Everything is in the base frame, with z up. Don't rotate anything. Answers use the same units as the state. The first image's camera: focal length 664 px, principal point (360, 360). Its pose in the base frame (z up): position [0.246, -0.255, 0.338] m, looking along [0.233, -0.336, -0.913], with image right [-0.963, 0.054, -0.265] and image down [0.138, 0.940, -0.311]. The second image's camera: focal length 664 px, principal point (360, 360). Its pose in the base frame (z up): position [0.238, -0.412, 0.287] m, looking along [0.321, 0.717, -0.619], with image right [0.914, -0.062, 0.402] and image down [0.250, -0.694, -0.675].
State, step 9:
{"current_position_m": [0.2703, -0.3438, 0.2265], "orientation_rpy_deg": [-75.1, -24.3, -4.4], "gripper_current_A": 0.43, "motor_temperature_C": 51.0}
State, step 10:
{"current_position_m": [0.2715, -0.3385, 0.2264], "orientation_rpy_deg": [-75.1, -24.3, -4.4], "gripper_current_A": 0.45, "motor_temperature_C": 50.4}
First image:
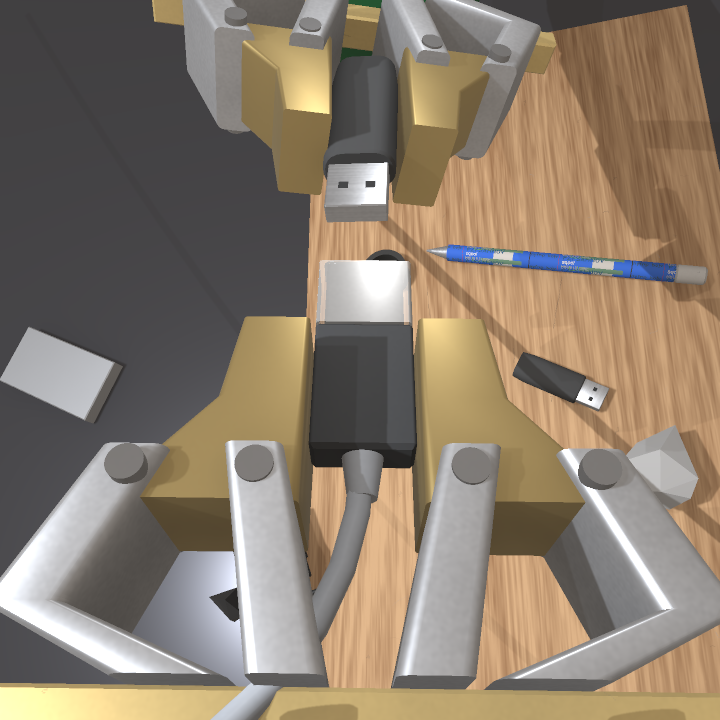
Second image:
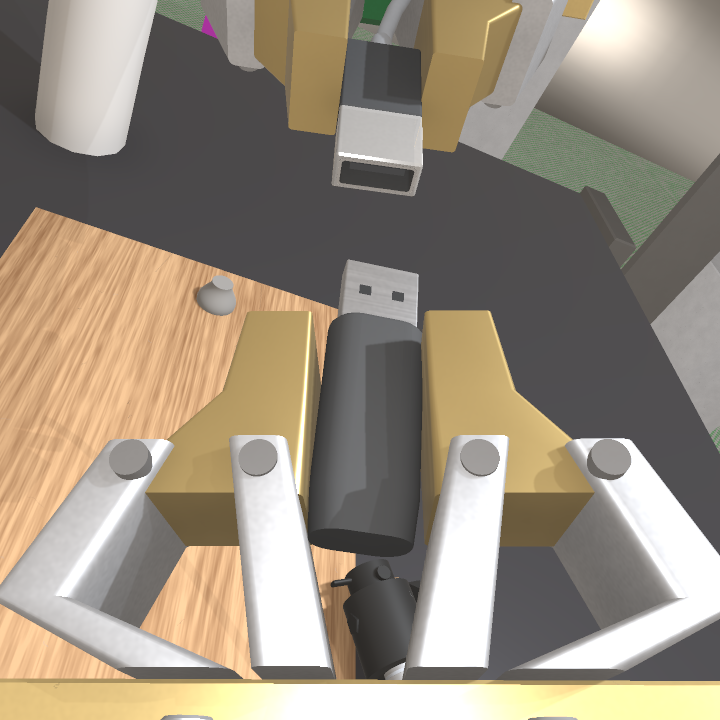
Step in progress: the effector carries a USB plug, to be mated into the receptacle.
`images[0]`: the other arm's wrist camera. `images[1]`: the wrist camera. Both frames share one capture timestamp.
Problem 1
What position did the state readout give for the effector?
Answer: [0.2715, -0.3385, 0.2264]
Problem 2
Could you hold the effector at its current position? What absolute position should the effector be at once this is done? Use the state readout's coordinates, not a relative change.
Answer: [0.2715, -0.3385, 0.2264]
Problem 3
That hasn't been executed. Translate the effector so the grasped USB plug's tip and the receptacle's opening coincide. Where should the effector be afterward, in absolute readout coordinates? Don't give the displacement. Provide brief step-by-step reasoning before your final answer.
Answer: Now at [0.2715, -0.3385, 0.2264]
Move by [-0.0028, 0.0170, 0.0079]
x: 0.2715 - 0.0028 = 0.2687
y: -0.3385 + 0.0170 = -0.3215
z: 0.2264 + 0.0079 = 0.2343
So: [0.2687, -0.3215, 0.2343]
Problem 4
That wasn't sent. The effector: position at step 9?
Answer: [0.2703, -0.3438, 0.2265]
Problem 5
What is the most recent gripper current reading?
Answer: 0.45 A
